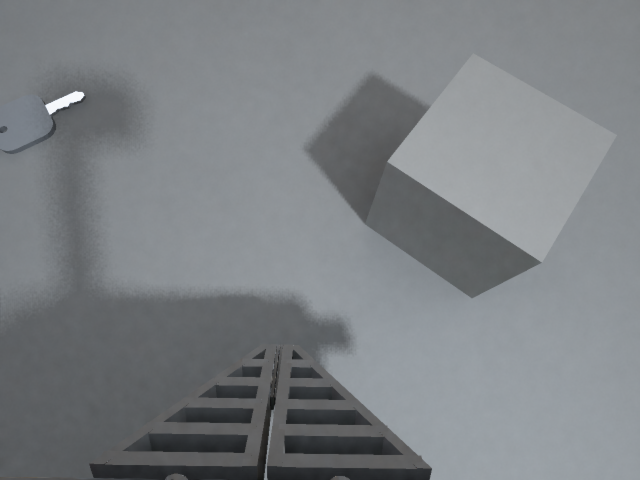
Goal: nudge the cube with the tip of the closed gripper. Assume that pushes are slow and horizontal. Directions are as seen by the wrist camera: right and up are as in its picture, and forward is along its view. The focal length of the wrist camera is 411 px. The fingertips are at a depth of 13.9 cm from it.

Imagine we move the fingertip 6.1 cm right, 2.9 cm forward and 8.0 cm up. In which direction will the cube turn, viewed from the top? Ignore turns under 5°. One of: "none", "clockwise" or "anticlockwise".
clockwise

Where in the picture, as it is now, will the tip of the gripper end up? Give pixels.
[435, 135]

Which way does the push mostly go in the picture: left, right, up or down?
up

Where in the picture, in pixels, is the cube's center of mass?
[472, 186]

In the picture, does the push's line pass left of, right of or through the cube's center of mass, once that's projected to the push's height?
Left of it
